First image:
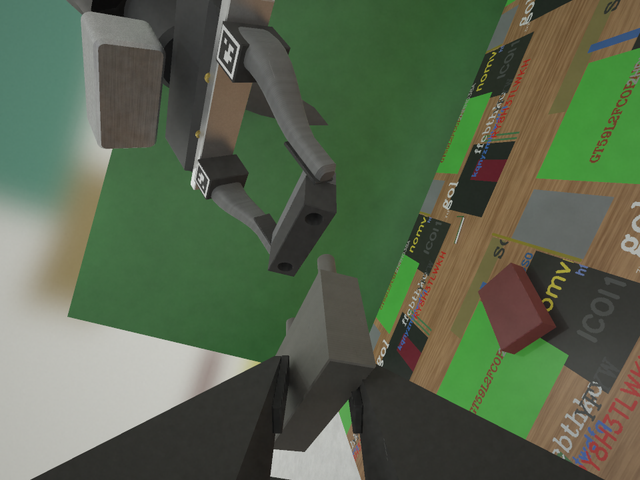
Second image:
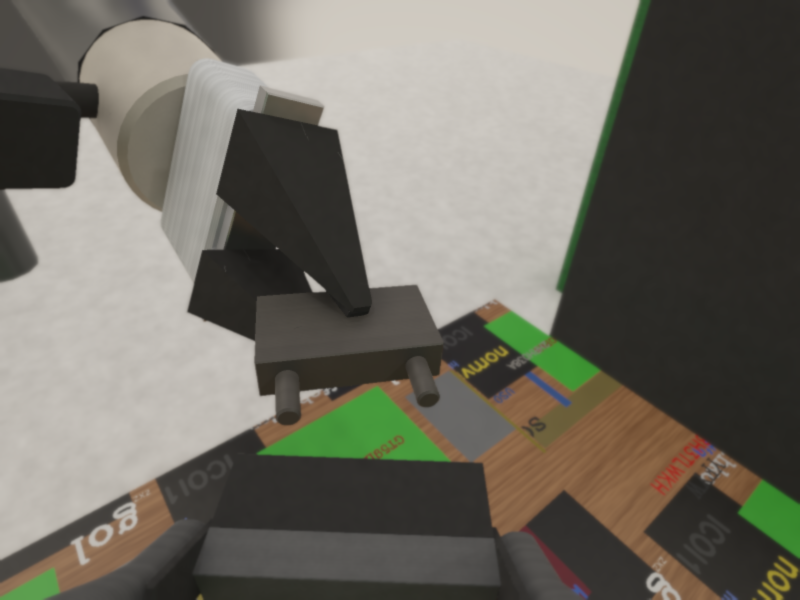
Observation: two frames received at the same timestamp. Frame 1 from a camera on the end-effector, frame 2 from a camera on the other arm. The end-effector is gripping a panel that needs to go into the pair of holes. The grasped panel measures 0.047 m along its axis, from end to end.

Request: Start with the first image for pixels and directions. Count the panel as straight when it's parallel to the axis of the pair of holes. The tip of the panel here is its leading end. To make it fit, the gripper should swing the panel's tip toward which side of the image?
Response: Right

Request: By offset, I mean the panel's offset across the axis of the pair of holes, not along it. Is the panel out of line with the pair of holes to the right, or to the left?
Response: right

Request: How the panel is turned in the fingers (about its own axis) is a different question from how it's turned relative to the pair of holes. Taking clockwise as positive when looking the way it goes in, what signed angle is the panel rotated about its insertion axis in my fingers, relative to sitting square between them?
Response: 21°

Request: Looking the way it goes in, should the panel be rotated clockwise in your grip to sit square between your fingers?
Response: No

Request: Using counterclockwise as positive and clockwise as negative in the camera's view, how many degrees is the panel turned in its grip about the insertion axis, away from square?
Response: -21°

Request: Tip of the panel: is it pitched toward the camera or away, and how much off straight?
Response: Away, 13°

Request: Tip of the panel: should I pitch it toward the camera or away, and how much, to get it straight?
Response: Toward, 13°

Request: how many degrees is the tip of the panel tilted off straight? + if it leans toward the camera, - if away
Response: -13°
